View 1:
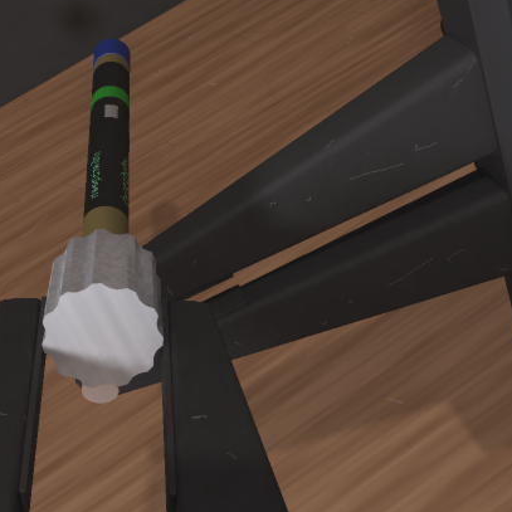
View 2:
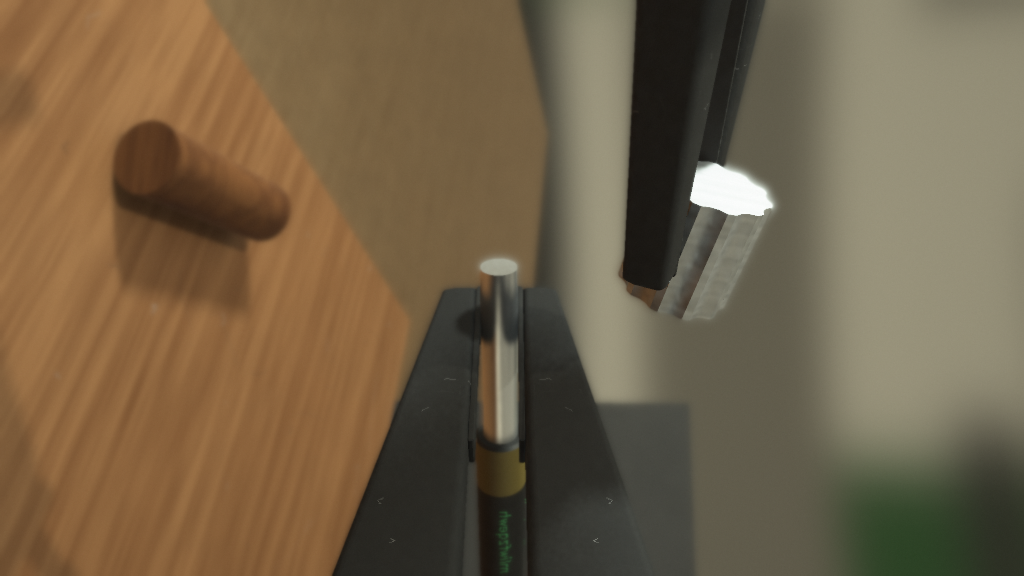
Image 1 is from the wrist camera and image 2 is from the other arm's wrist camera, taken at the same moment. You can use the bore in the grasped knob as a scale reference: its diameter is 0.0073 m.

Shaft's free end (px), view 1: [100, 390]
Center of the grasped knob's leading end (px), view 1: [105, 278]
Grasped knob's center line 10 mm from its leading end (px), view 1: [103, 308]
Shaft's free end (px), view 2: [498, 266]
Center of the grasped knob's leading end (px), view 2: [671, 286]
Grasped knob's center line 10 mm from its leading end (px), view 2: [693, 233]
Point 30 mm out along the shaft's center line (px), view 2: [497, 99]
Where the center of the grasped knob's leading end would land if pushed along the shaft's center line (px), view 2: [668, 307]
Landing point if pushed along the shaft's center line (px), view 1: [106, 263]
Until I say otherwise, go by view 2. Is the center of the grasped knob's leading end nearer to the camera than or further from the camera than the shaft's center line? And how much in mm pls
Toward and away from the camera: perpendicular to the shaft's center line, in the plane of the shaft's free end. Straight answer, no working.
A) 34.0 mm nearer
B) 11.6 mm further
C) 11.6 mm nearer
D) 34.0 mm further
C
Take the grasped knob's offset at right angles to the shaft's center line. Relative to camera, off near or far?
Near
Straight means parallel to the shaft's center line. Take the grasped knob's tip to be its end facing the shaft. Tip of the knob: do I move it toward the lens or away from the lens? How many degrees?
Toward the lens, 4°
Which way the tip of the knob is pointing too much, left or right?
It points too much to the left.
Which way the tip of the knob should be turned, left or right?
It should be turned to the right.
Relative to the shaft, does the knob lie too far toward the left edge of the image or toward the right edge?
It lies too far toward the right edge.
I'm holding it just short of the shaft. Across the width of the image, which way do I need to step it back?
To the left.
